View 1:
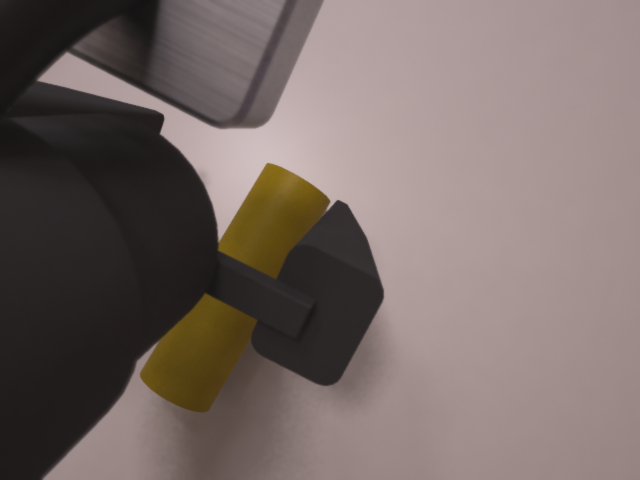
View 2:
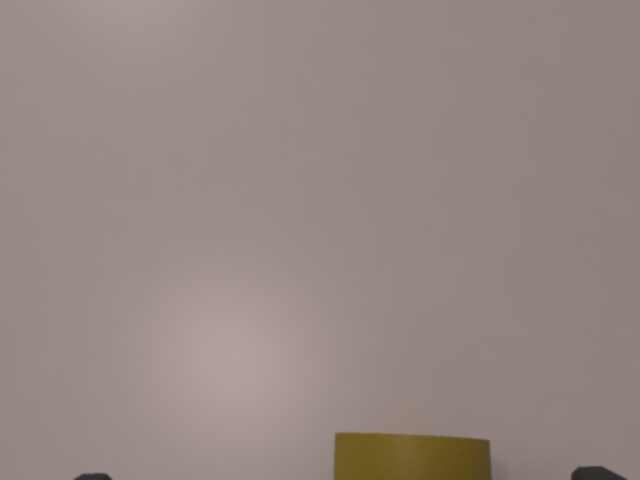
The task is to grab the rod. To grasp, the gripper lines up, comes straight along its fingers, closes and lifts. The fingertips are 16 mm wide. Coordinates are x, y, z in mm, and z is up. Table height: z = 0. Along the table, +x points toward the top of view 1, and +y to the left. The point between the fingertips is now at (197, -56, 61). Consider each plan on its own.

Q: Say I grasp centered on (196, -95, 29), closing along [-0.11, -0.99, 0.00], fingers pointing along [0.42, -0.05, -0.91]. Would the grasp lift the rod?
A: No

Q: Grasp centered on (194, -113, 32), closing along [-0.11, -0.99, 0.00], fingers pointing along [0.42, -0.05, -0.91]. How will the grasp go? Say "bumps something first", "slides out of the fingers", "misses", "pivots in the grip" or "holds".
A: bumps something first

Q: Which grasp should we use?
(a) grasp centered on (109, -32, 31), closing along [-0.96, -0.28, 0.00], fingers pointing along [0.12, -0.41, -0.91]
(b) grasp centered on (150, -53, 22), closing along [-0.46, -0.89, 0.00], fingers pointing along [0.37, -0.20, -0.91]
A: (b)

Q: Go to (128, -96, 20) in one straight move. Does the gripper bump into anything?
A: Yes

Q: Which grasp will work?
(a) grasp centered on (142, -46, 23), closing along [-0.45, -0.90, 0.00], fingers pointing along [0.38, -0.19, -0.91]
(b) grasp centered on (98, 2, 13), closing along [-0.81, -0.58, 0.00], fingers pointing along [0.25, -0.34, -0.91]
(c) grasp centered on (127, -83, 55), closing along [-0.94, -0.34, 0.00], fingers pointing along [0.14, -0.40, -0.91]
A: (a)

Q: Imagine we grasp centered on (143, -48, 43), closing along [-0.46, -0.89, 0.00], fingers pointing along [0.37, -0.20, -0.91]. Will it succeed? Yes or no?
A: No

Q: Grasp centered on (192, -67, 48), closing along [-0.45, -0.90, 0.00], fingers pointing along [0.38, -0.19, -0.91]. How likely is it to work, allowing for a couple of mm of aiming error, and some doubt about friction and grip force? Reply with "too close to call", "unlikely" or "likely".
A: unlikely

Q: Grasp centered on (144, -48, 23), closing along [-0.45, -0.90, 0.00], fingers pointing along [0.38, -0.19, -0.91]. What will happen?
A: It's held firmly, and lifts cleanly.

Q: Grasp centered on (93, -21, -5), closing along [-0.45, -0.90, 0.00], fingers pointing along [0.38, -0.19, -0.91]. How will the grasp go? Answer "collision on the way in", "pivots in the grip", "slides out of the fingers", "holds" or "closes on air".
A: collision on the way in
